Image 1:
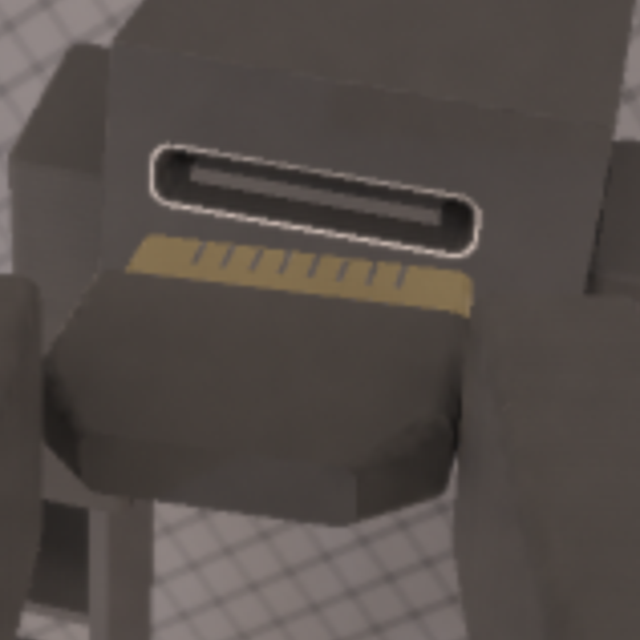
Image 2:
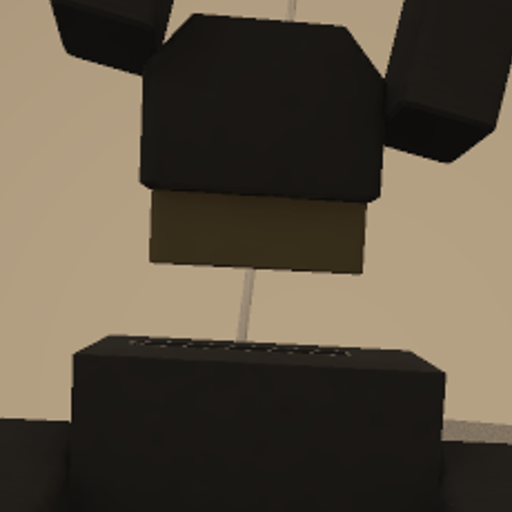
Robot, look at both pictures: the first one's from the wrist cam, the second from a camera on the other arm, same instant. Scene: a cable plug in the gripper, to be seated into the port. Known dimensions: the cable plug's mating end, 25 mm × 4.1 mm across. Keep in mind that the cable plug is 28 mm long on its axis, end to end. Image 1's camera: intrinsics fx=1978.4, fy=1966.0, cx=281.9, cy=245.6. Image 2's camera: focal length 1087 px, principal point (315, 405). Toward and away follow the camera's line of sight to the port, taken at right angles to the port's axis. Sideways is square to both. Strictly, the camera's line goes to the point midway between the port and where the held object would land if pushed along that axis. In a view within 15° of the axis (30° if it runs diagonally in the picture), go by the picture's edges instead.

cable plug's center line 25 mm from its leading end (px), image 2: (267, 49)
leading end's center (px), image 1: (304, 276)
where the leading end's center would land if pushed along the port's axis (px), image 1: (328, 220)
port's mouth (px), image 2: (240, 348)
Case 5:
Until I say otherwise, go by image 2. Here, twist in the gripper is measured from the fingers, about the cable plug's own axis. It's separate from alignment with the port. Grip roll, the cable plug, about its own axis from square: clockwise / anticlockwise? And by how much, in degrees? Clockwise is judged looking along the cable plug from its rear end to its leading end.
anticlockwise, 1 degree
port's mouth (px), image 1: (312, 200)
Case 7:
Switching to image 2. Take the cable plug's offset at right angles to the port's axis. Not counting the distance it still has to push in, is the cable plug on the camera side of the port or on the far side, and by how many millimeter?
On the camera side, 1.5 mm.
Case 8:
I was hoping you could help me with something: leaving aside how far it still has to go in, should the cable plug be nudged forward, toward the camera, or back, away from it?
back
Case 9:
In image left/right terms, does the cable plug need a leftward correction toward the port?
Yes
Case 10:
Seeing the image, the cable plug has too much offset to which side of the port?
The right
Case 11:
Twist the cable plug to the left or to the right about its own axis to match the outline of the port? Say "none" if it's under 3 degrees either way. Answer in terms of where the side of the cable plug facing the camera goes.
left
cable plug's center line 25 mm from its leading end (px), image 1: (227, 455)
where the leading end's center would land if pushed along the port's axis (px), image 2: (252, 349)
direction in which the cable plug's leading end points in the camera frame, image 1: [0.21, -0.45, 0.87]
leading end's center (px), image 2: (256, 268)
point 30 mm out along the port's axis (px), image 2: (252, 91)
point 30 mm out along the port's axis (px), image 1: (223, 394)
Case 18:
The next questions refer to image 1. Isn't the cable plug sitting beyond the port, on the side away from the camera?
Yes
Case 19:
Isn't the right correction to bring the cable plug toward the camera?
Yes
